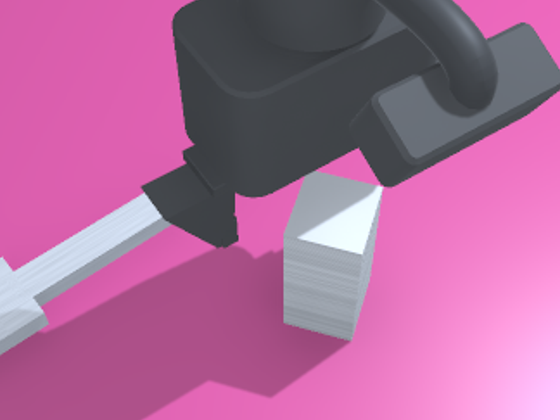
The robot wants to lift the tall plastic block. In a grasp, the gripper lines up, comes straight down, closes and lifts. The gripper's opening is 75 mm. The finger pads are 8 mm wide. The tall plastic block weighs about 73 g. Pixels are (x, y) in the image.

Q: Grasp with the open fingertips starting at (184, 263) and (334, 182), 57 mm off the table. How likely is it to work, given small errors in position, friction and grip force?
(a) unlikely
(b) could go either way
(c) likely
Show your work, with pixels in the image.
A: Way in: clear.
The fingers overlap it by 15 mm from their tips.
They only catch its edge, so the first finger pushes it aside.
Answer: a
